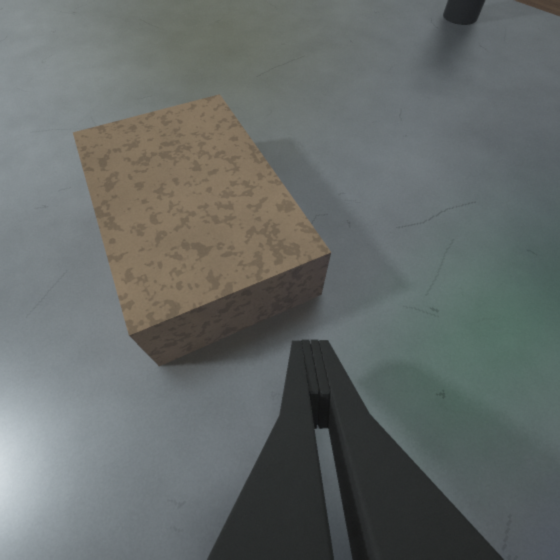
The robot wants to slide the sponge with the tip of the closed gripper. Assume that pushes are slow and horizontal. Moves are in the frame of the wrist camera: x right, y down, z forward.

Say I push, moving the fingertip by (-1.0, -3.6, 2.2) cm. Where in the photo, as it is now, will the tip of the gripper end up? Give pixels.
(277, 245)

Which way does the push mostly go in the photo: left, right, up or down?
up

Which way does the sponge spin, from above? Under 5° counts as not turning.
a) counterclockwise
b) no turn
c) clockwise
a

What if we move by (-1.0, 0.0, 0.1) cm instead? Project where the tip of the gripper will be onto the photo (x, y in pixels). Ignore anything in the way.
(276, 354)

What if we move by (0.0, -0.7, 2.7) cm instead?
(303, 320)
